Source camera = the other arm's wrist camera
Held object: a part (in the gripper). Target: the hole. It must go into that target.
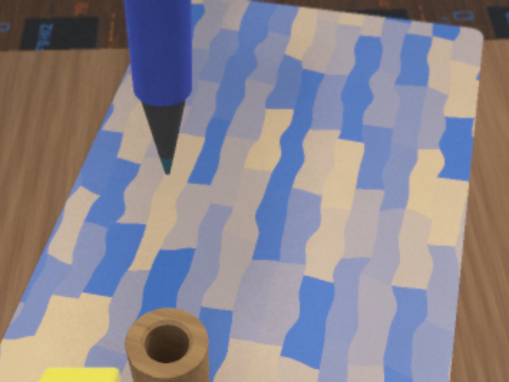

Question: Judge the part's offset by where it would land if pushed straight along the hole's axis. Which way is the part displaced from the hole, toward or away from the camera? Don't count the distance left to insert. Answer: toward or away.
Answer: away
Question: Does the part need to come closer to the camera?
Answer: Yes.
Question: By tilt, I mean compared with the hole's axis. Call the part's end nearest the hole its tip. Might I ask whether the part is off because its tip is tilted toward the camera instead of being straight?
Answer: Yes
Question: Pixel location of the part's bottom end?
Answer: (167, 173)
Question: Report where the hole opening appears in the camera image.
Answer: (166, 341)
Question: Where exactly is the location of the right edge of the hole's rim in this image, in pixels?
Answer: (189, 339)
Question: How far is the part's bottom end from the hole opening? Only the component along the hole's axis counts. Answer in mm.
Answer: 80.1 mm
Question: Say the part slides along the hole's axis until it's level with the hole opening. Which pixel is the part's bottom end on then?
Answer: (182, 334)
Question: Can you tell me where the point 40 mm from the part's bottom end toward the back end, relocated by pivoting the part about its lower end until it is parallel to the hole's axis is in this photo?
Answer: (154, 29)
